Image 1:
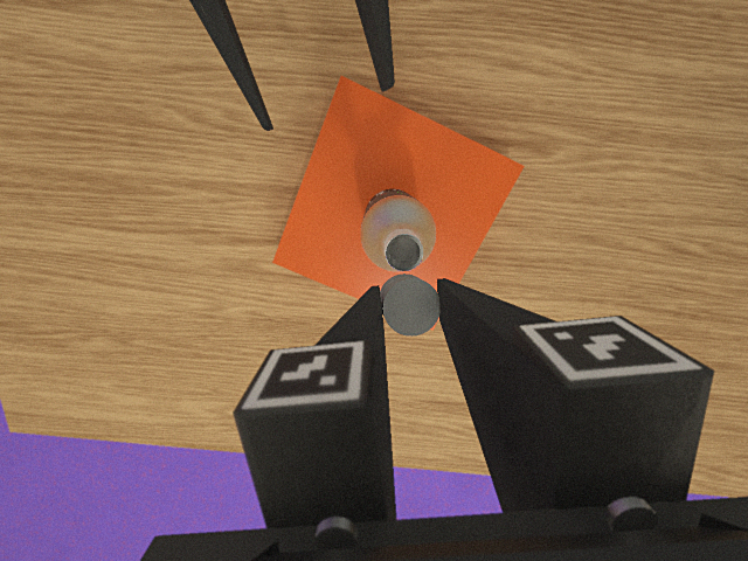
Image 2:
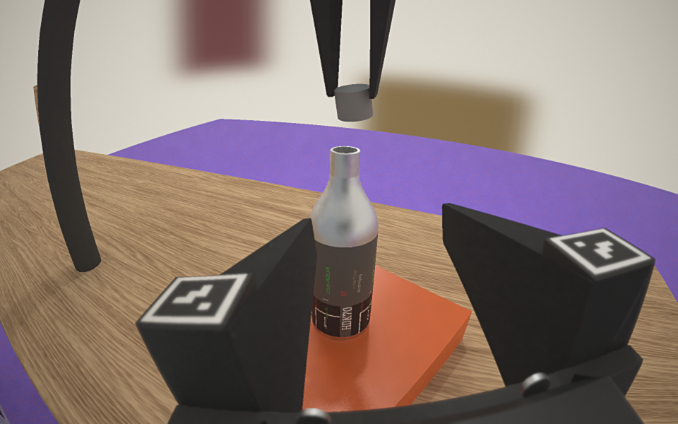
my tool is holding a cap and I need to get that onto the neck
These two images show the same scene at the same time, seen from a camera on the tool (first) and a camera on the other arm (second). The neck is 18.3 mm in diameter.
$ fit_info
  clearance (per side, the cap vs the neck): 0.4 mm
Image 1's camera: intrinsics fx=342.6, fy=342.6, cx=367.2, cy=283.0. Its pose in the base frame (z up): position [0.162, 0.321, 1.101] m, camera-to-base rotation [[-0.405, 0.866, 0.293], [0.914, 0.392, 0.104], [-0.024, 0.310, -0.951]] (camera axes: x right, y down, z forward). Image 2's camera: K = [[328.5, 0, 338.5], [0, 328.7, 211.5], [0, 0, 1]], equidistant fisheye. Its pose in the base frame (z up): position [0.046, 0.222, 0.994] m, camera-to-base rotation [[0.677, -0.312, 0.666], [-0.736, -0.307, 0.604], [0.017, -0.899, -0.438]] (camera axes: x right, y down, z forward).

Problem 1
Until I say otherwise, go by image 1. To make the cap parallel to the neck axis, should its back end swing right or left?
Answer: left

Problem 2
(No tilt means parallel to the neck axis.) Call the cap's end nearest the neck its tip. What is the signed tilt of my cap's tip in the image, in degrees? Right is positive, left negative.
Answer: -8°

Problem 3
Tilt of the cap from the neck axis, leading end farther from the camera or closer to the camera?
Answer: farther

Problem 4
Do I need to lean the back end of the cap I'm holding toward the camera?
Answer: No.

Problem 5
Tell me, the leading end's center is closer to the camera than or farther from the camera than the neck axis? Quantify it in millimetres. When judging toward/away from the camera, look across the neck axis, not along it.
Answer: farther, 15.5 mm

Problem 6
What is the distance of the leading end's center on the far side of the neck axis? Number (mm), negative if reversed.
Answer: 15.5
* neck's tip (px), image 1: (404, 253)
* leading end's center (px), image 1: (403, 299)
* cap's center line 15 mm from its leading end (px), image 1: (410, 306)
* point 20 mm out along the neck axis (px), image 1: (408, 263)
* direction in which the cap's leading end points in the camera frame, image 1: [-0.07, -0.13, 0.99]
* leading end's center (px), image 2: (355, 116)
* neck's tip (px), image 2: (345, 149)
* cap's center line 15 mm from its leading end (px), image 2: (352, 93)
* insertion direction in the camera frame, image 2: [-0.02, 0.90, 0.44]
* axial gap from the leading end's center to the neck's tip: 18.3 mm
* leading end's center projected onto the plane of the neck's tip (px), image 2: (354, 143)
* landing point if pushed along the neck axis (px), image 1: (401, 286)

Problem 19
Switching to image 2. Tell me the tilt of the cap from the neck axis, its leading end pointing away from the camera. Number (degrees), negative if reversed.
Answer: 9

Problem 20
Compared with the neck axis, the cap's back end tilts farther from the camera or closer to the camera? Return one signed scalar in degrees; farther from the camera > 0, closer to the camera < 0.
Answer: -9

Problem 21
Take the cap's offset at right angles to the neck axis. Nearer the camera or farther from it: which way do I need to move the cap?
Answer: Nearer the camera.

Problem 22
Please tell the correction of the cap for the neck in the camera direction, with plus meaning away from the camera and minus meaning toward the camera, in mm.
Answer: -15.5 mm
